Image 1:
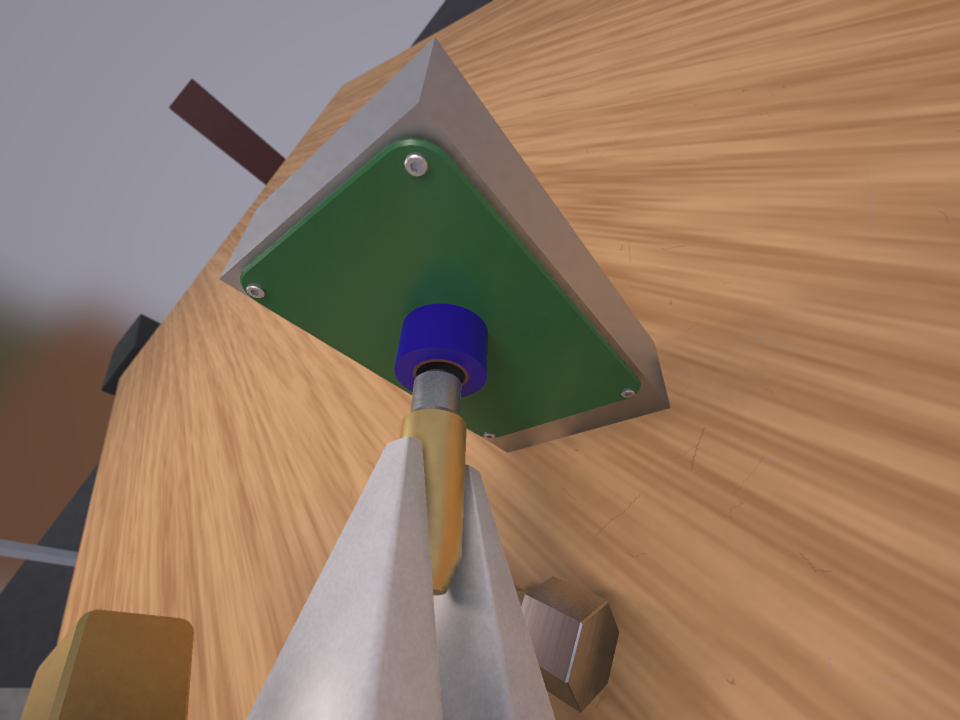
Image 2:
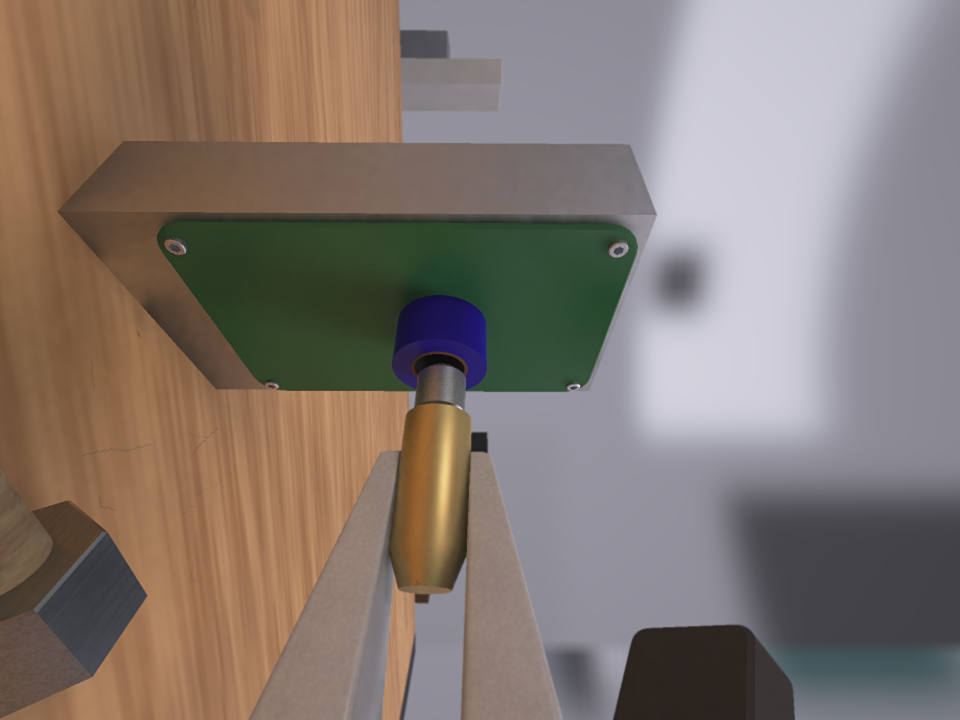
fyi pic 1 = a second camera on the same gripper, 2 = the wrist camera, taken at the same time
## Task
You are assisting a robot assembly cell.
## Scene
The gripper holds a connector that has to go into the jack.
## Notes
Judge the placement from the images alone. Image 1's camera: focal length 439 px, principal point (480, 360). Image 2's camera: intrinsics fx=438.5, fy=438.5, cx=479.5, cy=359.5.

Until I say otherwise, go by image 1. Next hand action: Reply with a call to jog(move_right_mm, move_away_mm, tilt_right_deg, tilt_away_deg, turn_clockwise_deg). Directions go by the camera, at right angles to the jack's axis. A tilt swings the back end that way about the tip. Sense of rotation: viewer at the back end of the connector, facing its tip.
jog(0.6, 0.6, -1, 0, 0)
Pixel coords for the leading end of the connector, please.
(438, 378)
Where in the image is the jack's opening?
(440, 375)
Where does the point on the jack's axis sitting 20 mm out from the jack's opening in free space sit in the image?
(433, 442)
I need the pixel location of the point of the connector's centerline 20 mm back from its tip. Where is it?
(432, 446)
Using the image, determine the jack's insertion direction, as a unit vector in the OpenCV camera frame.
[0.04, -0.81, 0.58]
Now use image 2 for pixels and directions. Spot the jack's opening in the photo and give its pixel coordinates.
(439, 368)
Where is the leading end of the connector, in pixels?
(442, 373)
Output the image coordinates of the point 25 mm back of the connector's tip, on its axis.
(435, 462)
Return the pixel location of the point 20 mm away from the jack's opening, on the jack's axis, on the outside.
(434, 436)
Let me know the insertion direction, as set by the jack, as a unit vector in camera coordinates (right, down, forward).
[0.00, -0.81, 0.59]
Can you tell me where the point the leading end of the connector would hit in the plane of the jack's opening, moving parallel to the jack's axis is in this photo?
(442, 368)
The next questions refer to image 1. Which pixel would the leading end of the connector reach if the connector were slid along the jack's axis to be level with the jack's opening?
(438, 374)
